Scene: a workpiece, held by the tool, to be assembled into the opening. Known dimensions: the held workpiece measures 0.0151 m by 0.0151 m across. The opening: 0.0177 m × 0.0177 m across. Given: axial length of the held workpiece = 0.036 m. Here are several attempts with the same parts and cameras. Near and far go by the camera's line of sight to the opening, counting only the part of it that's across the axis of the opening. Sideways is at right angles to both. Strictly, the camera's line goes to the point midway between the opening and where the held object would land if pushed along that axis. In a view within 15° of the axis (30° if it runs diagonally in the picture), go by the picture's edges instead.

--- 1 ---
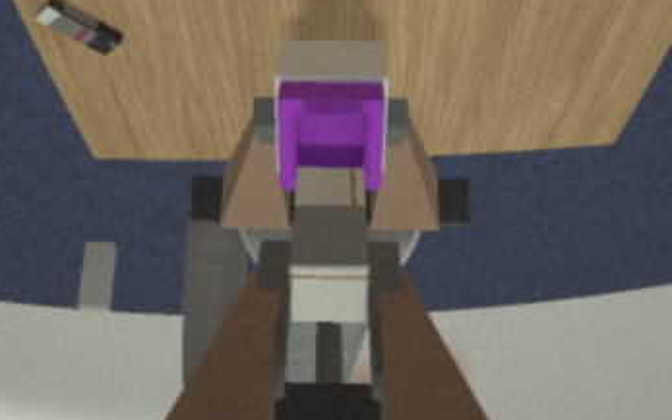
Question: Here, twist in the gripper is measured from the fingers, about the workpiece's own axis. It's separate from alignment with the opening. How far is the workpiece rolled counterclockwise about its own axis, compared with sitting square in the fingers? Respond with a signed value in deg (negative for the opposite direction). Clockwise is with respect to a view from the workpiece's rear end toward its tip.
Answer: 0

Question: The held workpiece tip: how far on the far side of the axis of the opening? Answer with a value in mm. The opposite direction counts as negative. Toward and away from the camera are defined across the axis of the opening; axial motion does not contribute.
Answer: 0.0

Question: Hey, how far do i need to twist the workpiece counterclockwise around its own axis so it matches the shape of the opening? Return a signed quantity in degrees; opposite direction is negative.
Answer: 0

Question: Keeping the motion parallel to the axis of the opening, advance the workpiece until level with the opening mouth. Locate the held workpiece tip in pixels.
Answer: (330, 146)

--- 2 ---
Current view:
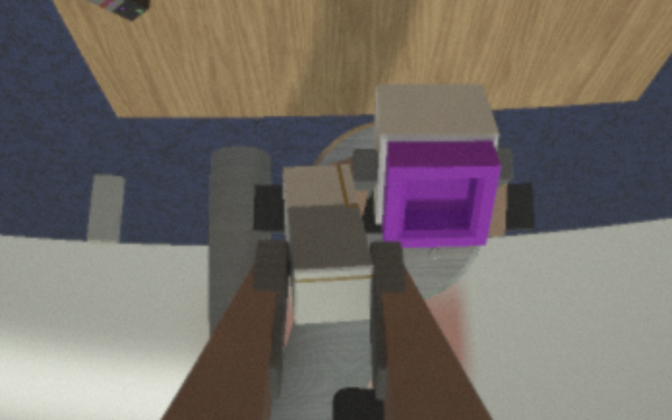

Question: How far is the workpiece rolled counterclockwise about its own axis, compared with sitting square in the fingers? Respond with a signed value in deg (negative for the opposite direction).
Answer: 0

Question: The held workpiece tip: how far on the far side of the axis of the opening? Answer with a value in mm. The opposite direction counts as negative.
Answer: -15.2

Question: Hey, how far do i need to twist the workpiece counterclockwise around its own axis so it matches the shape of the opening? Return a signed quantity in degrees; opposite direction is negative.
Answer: +1

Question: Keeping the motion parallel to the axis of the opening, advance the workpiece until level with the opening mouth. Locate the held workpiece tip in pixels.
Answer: (316, 173)

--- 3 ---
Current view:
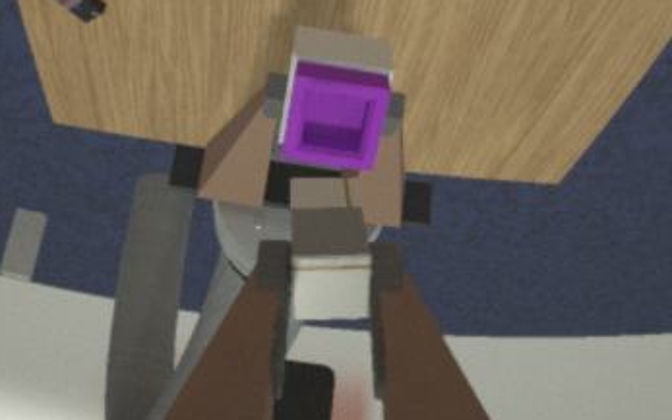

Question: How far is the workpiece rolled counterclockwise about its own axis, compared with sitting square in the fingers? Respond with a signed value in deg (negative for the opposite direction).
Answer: 0

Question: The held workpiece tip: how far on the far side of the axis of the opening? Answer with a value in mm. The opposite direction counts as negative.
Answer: -0.5

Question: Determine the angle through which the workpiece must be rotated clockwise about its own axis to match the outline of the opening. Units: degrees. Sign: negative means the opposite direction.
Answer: +10

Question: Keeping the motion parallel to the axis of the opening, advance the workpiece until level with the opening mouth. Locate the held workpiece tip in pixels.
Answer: (324, 123)

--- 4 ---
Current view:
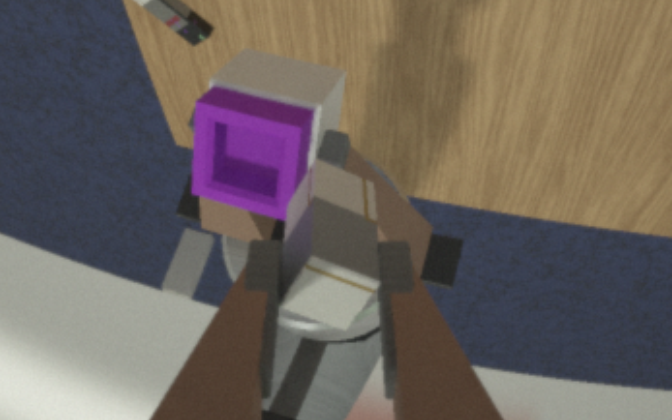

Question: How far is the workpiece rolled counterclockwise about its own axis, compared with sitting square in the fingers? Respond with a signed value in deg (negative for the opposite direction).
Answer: -26

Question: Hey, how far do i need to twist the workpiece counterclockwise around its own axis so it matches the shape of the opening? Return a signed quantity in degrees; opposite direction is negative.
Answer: +20

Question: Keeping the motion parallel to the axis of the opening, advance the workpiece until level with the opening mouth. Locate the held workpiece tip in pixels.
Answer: (335, 183)

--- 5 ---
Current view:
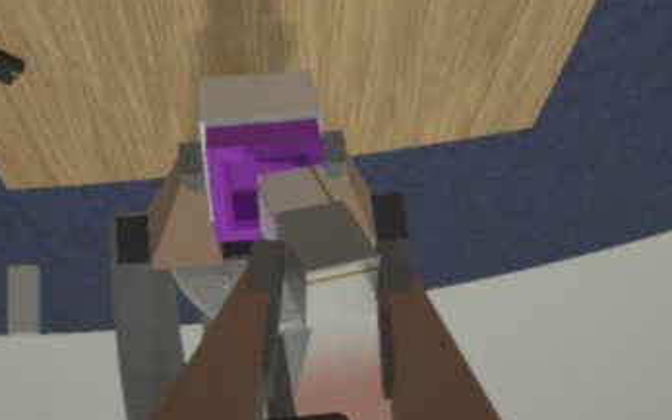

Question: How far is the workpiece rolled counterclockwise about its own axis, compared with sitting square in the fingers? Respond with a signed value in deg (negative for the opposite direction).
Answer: 0

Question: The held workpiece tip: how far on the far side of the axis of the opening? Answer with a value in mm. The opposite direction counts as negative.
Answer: -2.1

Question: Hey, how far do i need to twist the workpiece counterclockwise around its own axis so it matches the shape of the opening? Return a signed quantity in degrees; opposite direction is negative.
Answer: +2

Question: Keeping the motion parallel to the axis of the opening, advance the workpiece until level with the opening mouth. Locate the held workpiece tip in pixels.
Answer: (287, 183)

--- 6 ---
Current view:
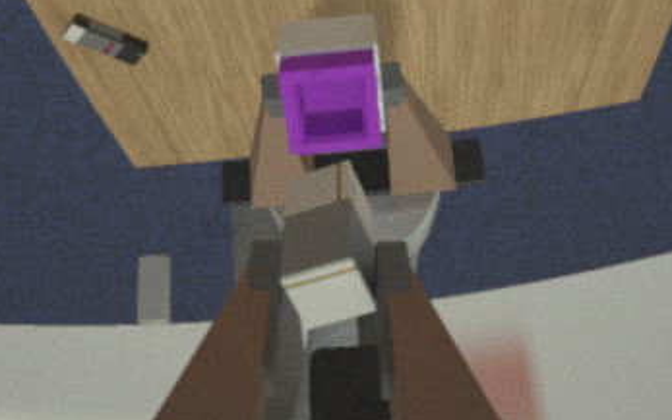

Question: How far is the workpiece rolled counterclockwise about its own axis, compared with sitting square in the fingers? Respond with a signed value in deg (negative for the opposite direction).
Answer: +22

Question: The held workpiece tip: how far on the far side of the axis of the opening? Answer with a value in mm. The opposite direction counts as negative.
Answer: -1.0

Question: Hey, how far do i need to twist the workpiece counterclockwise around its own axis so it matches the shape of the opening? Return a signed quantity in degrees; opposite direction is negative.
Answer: -16

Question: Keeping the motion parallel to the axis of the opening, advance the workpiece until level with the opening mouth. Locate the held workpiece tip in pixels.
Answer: (331, 107)

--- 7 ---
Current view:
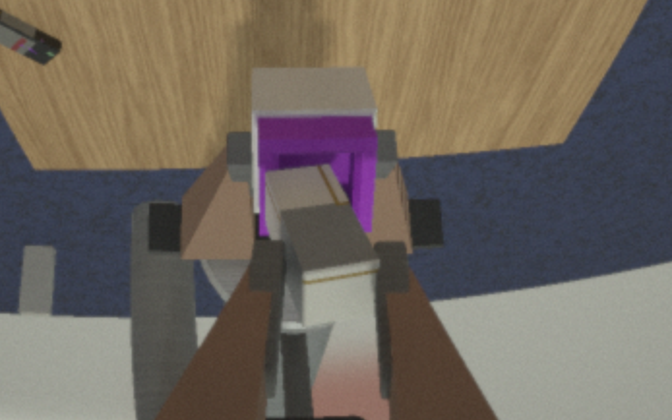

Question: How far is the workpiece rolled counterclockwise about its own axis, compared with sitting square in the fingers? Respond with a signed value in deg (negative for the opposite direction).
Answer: -1

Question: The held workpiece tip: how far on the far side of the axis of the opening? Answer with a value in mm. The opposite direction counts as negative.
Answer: -0.6

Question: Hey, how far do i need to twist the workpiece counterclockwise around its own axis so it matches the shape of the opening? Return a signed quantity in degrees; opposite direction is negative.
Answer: 0

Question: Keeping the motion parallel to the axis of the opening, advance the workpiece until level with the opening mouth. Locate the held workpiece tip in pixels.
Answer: (296, 188)

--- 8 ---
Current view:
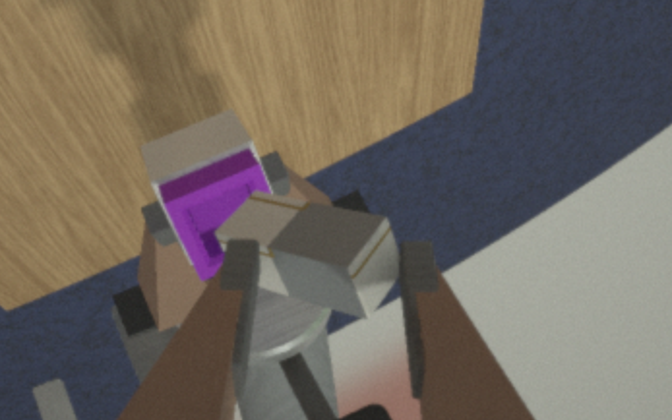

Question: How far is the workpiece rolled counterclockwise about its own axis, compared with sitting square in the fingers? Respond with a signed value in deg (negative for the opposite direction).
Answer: +29

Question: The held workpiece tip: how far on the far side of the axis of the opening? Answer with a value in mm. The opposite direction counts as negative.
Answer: -13.7

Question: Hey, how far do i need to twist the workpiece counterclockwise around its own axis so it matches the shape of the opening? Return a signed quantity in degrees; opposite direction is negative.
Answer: -2

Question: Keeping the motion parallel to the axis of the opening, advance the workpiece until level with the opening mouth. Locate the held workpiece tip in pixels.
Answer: (219, 181)
